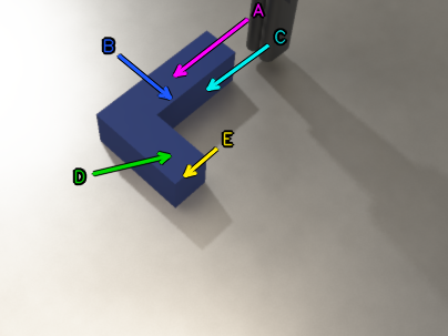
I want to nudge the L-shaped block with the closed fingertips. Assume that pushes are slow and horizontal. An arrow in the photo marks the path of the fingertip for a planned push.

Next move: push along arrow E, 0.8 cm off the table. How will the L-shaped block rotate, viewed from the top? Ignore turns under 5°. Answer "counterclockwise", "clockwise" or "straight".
clockwise
